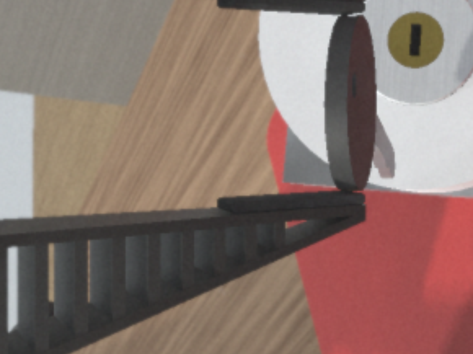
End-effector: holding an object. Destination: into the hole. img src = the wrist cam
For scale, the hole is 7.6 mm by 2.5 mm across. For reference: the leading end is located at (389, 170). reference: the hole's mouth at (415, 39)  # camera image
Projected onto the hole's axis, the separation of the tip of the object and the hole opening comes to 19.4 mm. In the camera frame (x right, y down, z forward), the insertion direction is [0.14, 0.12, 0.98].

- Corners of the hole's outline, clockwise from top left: (411, 23), (422, 24), (419, 56), (408, 55)
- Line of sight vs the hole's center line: 13°
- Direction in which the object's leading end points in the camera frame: [0.12, 0.31, 0.94]
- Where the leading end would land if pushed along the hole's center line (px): (402, 174)
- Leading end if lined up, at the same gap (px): (403, 22)
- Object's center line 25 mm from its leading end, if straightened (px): (367, 163)
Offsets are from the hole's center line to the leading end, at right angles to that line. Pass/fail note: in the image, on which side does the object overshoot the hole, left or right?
Left
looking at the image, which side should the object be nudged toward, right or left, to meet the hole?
right
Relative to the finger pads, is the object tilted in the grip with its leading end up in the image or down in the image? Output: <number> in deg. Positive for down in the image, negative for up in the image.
18
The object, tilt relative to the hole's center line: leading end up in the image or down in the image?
Down
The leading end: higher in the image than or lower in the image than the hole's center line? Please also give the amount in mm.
31 mm lower
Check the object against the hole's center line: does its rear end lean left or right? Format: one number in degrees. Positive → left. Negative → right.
-1
